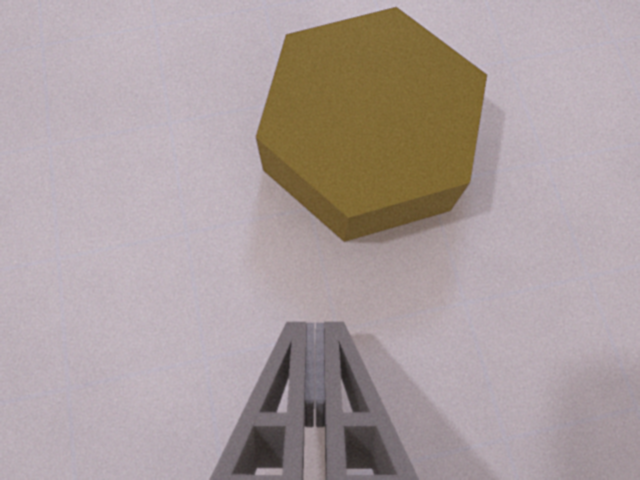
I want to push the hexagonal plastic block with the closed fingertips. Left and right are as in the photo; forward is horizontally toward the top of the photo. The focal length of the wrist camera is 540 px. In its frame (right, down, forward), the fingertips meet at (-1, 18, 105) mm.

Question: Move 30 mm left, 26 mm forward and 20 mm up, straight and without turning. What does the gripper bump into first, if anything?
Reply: Nothing

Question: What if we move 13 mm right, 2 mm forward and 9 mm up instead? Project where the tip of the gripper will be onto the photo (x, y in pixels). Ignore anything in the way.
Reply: (388, 313)
